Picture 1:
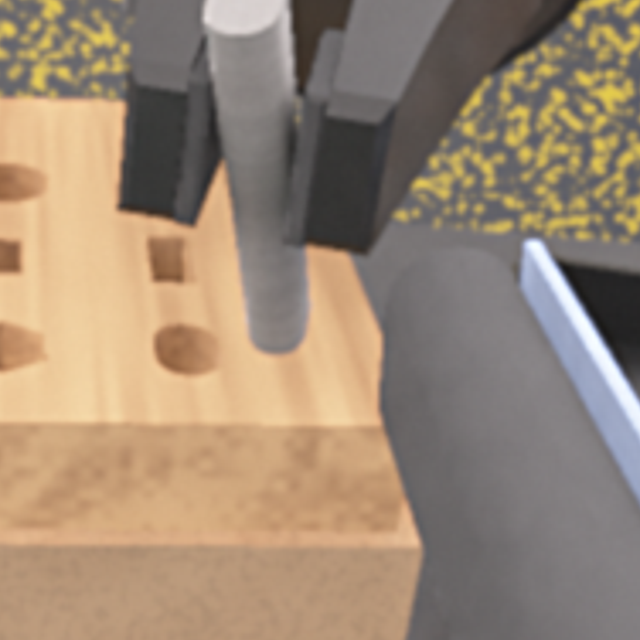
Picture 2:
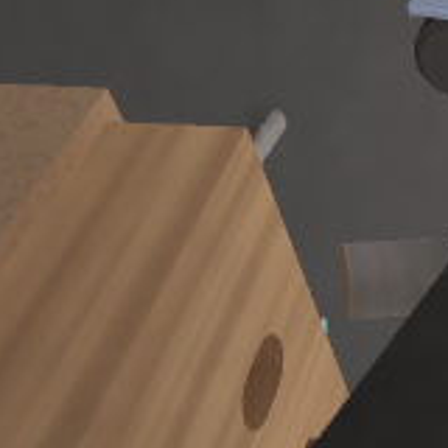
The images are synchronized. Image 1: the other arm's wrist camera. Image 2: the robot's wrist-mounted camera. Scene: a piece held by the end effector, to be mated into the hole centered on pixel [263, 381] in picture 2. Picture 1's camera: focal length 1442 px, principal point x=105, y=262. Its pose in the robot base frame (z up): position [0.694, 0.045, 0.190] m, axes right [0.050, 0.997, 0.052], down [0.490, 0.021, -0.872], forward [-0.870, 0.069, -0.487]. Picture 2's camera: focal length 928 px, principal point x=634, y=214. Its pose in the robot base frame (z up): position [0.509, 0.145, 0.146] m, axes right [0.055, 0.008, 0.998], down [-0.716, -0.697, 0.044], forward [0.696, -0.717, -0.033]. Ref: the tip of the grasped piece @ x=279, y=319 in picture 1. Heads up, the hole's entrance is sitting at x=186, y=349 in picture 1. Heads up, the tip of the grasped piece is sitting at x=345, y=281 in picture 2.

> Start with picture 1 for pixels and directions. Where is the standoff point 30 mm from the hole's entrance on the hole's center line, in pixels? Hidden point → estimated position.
x=210, y=94
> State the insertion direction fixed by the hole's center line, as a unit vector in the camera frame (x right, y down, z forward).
[-0.05, 0.87, 0.49]
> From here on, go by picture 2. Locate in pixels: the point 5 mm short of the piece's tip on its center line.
x=395, y=277
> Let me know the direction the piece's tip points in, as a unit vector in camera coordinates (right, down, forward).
[-0.93, 0.05, -0.37]
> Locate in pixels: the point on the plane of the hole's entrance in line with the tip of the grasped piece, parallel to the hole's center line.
x=264, y=277
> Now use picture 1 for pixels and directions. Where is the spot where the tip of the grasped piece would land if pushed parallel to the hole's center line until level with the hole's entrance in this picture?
x=270, y=386
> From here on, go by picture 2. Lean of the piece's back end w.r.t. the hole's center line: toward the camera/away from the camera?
away
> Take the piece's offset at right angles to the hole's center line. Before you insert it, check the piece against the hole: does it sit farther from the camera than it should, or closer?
Closer
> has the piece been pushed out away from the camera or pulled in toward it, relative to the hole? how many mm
pulled in toward the camera, 2.5 mm
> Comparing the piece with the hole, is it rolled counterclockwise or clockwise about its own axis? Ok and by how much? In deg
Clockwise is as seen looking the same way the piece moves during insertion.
clockwise, 16.9°
